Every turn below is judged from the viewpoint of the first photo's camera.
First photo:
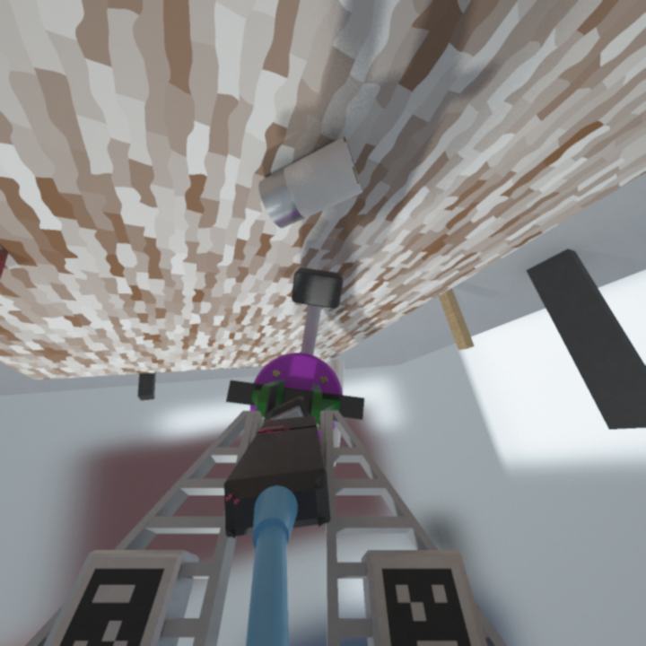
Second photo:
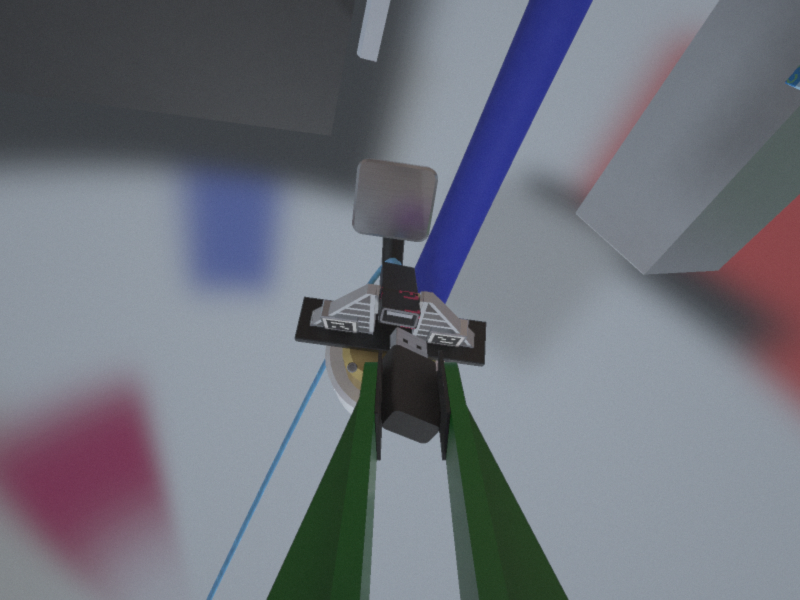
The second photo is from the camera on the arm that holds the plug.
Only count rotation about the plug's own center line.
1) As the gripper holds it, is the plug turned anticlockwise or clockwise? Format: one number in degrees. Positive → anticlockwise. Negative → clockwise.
31
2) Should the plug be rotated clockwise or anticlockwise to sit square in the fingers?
clockwise
